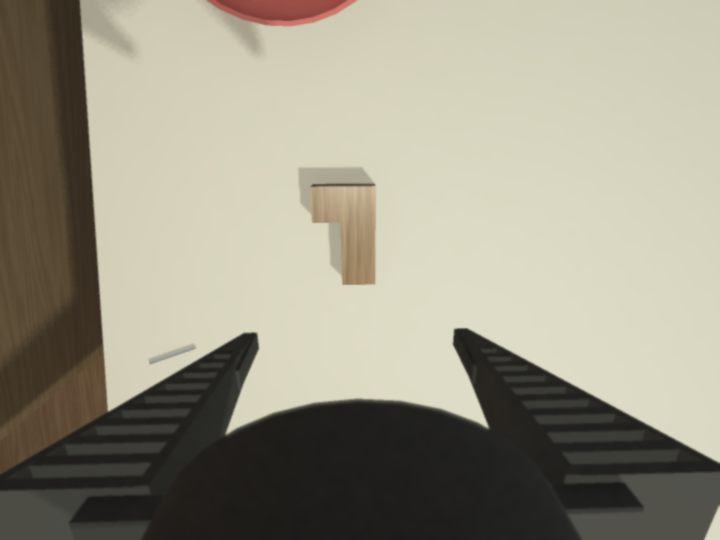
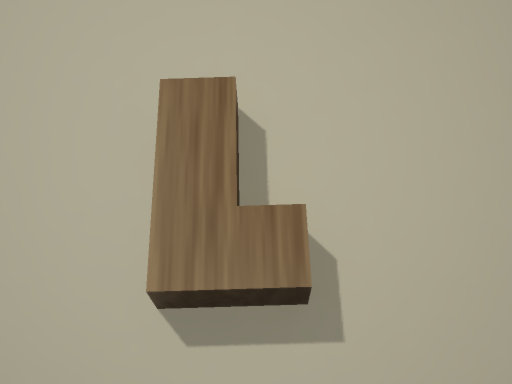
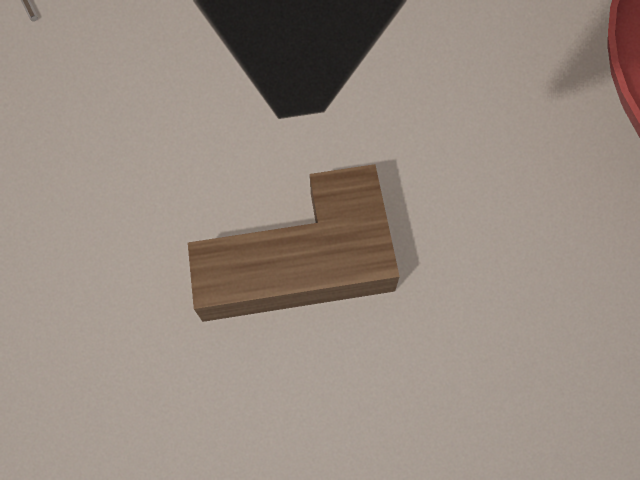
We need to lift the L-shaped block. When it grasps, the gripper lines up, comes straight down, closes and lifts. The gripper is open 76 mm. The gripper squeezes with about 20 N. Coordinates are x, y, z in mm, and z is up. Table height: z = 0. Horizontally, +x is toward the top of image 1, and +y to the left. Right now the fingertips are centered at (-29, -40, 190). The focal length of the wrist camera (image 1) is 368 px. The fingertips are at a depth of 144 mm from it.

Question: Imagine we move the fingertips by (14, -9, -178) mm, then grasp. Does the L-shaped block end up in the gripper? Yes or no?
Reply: No

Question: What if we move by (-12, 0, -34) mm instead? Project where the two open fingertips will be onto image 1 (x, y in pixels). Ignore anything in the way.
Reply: (278, 325) and (434, 322)

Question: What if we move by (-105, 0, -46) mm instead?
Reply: (292, 453) and (418, 450)
